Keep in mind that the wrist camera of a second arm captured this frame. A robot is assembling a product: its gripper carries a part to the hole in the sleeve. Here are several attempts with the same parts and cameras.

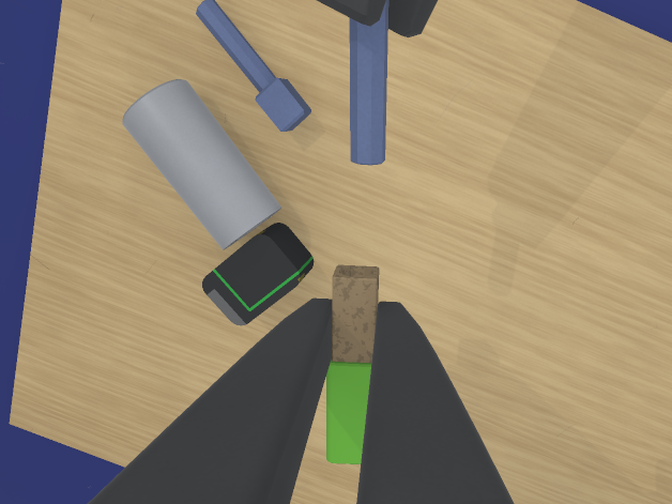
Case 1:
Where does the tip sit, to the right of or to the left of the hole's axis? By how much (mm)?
Right, 2.3 mm

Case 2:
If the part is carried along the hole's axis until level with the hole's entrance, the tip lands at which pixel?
x=364, y=276

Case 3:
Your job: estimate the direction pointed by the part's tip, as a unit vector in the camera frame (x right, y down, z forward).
[-0.04, 0.89, 0.45]

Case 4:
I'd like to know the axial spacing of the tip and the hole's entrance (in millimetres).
29.9 mm

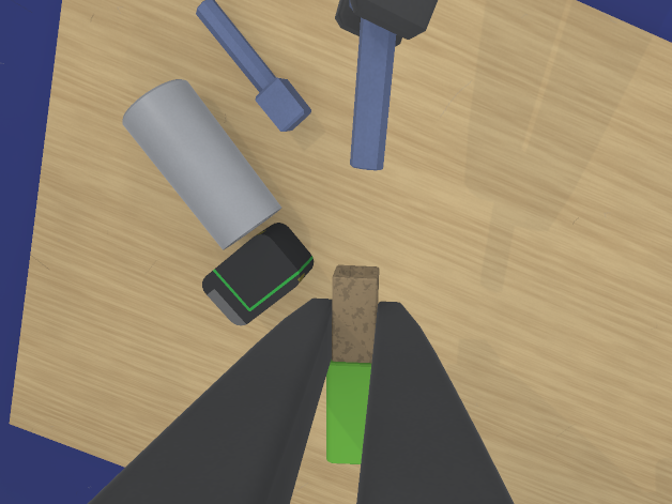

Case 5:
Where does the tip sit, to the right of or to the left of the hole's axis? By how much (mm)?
Right, 1.9 mm

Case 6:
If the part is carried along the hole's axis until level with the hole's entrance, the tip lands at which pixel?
x=363, y=271

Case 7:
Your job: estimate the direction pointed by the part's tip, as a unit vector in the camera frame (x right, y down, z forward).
[-0.11, 0.92, 0.37]

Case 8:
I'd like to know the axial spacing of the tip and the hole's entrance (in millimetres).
27.9 mm
